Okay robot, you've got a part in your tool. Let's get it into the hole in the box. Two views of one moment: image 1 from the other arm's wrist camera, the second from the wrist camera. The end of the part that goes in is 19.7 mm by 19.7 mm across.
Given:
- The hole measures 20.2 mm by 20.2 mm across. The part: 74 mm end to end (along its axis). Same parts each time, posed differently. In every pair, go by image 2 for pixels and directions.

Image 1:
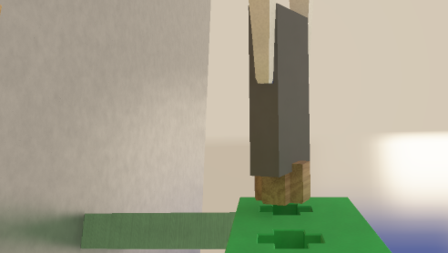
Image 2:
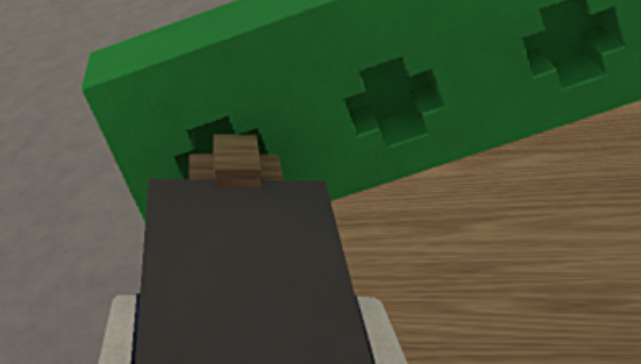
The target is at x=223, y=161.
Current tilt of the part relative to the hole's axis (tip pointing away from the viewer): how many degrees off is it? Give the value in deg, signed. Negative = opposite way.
-1
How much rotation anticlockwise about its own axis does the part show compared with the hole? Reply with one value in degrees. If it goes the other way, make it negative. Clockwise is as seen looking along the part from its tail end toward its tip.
-22
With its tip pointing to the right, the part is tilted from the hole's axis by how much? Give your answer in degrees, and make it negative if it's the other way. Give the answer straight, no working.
0
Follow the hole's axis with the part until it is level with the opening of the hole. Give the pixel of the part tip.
x=232, y=162

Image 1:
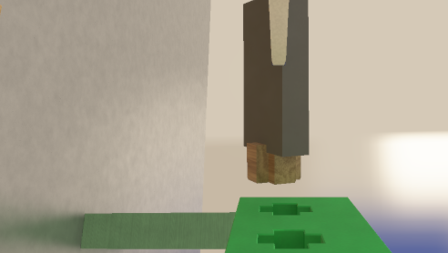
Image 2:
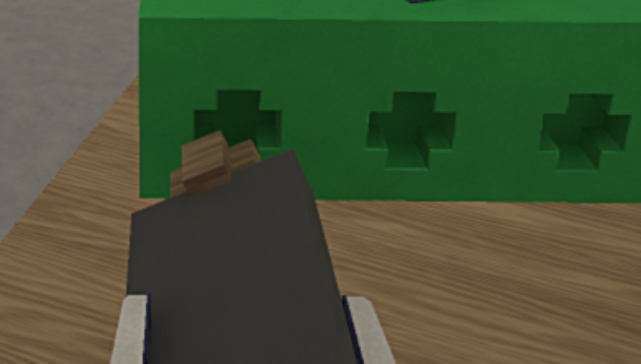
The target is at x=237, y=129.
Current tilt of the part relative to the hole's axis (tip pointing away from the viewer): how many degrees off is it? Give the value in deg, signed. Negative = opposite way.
0
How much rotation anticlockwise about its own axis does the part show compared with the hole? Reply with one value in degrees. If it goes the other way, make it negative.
25
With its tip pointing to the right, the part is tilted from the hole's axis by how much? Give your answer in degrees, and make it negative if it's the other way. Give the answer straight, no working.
-1
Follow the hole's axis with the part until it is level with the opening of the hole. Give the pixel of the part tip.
x=217, y=146

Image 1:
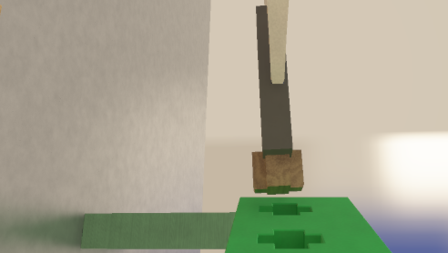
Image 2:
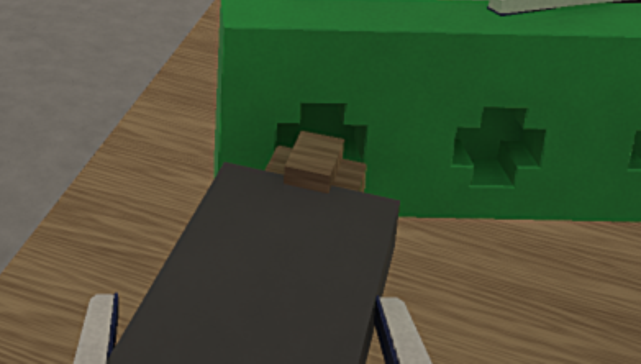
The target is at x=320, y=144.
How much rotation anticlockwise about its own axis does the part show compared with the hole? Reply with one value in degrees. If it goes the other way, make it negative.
1
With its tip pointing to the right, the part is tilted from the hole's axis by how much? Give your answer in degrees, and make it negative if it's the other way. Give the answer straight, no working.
21
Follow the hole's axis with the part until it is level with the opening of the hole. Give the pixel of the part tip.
x=316, y=154

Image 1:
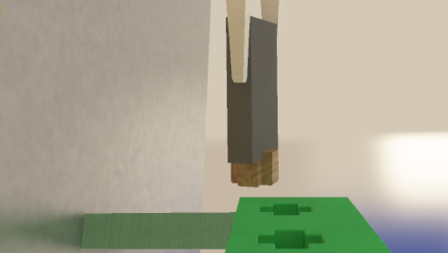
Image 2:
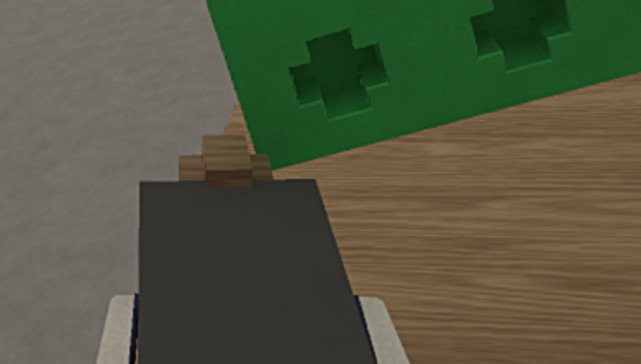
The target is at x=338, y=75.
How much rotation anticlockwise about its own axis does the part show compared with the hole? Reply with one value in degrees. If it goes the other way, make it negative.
-18
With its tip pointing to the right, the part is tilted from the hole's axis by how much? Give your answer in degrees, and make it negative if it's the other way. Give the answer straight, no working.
-3
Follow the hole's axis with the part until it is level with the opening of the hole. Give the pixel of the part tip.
x=221, y=160

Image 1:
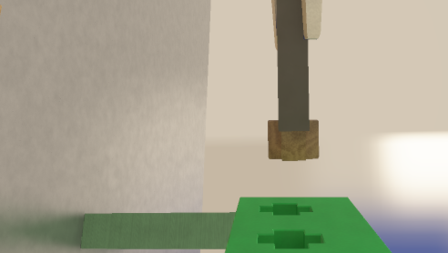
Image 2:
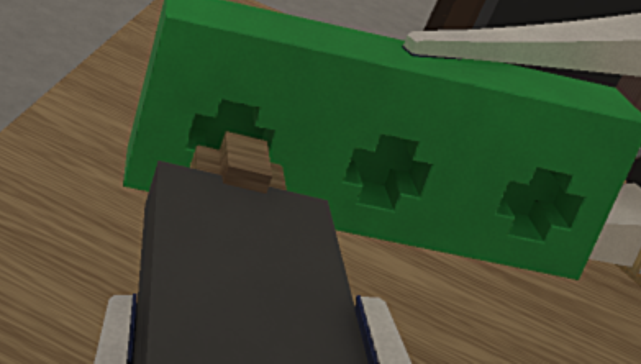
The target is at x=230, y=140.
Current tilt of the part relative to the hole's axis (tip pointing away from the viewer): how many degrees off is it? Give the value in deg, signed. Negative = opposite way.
-1
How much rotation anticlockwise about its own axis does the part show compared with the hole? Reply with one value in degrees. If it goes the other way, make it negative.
-2
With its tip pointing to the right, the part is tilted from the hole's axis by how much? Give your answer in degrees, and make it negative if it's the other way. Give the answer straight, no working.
0
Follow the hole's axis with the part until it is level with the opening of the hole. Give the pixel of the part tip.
x=229, y=128
